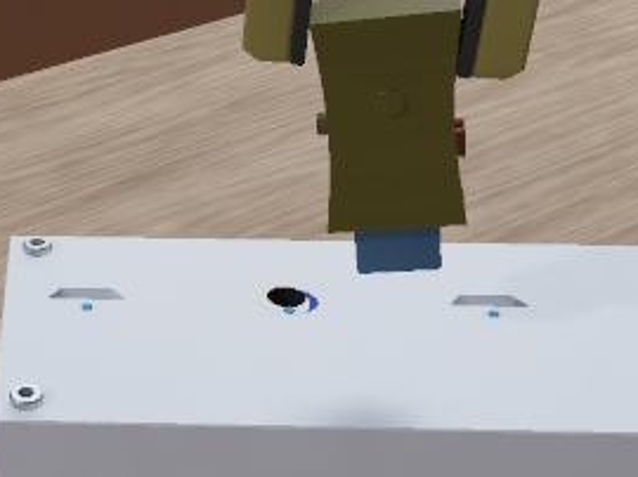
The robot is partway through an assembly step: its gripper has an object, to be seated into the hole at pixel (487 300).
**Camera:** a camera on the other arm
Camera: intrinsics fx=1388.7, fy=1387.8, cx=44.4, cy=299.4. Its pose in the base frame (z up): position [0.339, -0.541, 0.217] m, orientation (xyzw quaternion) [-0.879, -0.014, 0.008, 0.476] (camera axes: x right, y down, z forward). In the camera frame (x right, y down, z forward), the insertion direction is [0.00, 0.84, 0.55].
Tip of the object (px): (399, 266)
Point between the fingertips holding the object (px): (379, 64)
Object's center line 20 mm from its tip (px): (392, 160)
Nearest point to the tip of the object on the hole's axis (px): (506, 209)
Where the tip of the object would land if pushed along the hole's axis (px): (383, 361)
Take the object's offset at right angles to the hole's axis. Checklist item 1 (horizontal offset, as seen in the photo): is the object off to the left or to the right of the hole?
Left
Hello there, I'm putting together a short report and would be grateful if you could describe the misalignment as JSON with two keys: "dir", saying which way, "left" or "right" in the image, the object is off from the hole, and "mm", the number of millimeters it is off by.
{"dir": "left", "mm": 15.6}
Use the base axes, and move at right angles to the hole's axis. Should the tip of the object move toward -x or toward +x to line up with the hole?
+x
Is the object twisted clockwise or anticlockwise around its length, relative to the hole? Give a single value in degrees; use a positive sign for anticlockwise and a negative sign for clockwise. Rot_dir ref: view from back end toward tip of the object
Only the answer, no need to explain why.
-9
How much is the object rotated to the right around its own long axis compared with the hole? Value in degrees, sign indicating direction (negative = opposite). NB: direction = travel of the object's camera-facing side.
-9
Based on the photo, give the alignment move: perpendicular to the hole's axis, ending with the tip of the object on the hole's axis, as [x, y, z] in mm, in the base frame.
[22.4, 19.9, 0.0]
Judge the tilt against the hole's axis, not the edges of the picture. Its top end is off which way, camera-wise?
Toward the camera.
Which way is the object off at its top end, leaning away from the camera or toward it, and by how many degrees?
Toward the camera, 4°
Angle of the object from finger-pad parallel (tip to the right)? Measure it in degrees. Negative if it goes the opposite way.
11
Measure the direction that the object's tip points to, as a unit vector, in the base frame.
[0.19, 0.01, -0.98]
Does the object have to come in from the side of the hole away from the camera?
No
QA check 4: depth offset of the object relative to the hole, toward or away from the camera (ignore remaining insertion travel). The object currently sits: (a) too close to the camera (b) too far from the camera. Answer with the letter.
a
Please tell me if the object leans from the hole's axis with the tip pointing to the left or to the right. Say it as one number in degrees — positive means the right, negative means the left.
10
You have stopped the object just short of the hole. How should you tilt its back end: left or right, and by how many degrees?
Right, 10°
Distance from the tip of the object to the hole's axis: 29.9 mm
